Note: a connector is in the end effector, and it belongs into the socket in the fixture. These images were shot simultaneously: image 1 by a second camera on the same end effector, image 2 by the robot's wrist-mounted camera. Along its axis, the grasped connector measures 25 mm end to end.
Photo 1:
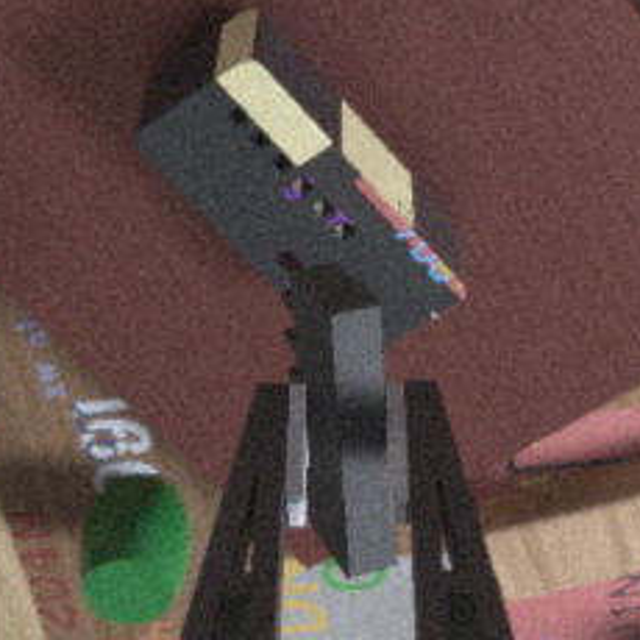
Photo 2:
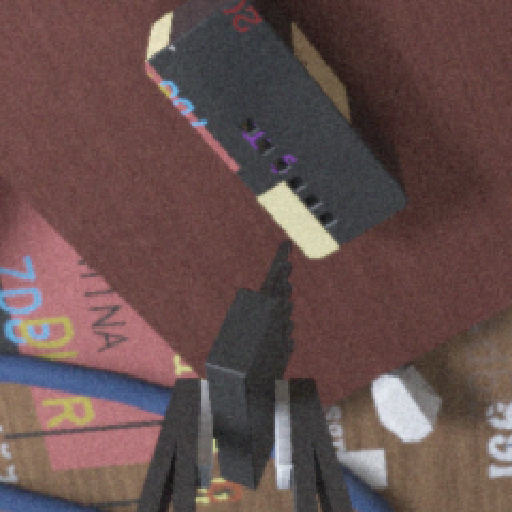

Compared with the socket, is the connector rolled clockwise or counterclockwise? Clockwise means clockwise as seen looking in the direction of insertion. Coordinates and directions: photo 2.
Clockwise
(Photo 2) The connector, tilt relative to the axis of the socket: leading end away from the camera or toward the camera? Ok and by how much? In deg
Toward, 15 deg
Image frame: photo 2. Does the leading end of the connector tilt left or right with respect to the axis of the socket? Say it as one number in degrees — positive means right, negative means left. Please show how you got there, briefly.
Leading end at x=289, y=294
20 mm back along its center line: x=244, y=401
If it were straight, that would be at x=294, y=383
The difference has a component of 51.9 px left
At about 6.94 px/mm, that's 51.9 / 6.94 = 7.5 mm
Its back end leans asin(7.5 / 20) = 22° that way, so its leading end points right
Answer: 22
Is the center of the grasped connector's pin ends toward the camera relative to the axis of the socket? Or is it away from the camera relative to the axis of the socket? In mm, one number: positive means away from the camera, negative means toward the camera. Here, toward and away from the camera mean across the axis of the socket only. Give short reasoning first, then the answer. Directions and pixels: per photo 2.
Photo 2: leading end at x=289, y=294, socket at x=288, y=174
Photo 1: leading end at x=291, y=352, socket at x=291, y=175
Let g be the gap along the axis, d the offset away from photo 2's camera, and s the offset to the right in photo 2
s ≈ -1.2 mm
In photo 2 it looks 18.8 mm out along the axis: 0.53 g + 0.85 d = 18.8
In photo 1 it looks 21.9 mm out along the axis: 0.57 g - 0.81 d + 0.13 s = 21.9
Solving: g = 37.2 mm, d = -1.1 mm
Answer: -1.1
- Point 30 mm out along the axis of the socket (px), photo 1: x=283, y=307
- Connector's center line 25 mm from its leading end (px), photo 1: x=364, y=443
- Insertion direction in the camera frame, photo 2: [0.00, -0.44, 0.90]
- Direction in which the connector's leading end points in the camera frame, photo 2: [0.36, -0.64, 0.68]
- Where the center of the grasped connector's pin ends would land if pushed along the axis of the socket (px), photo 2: x=282, y=169
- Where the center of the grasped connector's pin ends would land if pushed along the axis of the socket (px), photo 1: x=300, y=181
